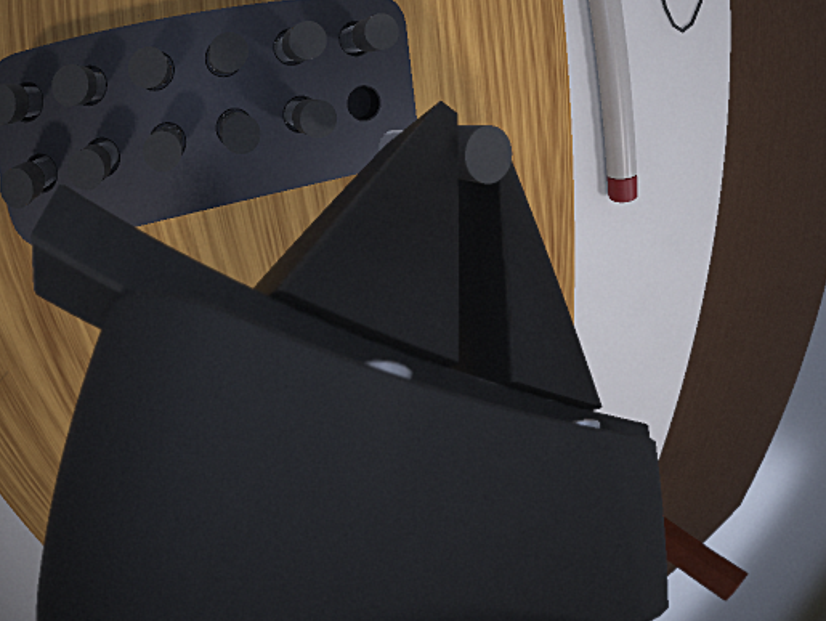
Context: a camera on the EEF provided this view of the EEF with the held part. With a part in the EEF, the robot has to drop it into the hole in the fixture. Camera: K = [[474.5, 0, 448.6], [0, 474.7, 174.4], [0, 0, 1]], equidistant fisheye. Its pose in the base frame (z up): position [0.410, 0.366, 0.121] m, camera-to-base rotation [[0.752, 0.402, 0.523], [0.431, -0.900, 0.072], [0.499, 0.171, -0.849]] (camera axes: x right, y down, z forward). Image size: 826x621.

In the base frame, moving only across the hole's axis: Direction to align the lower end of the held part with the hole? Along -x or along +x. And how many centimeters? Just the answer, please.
+x, 0.1 cm
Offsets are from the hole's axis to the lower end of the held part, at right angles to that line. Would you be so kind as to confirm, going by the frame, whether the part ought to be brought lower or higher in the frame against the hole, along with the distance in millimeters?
Higher, 10 mm
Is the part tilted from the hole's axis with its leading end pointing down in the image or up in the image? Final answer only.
down
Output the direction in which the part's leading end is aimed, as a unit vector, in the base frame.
[0.01, -0.09, -1.00]
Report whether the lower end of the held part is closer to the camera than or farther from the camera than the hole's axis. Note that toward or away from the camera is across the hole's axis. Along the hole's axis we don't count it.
closer
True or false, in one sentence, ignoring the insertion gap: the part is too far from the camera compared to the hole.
False, it is not too far from the camera.
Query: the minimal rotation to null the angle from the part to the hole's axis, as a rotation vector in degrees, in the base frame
[5, 1, 0]
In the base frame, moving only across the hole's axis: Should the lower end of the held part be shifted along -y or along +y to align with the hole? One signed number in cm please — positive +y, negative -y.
1.1
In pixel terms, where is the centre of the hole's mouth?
(364, 103)
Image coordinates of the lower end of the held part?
(393, 147)
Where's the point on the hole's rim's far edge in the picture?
(379, 106)
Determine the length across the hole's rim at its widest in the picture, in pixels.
33 px
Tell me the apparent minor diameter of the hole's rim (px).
31 px
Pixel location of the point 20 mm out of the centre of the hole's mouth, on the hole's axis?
(389, 105)
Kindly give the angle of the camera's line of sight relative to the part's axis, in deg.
25.2°
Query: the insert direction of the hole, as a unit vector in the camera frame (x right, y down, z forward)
[-0.50, -0.17, 0.85]
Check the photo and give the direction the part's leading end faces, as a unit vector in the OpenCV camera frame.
[-0.53, -0.08, 0.85]
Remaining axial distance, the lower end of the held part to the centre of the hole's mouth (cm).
3.7 cm
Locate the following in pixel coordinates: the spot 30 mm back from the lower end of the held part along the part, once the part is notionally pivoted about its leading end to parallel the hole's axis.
(460, 167)
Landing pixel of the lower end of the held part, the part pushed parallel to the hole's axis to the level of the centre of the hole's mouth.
(345, 132)
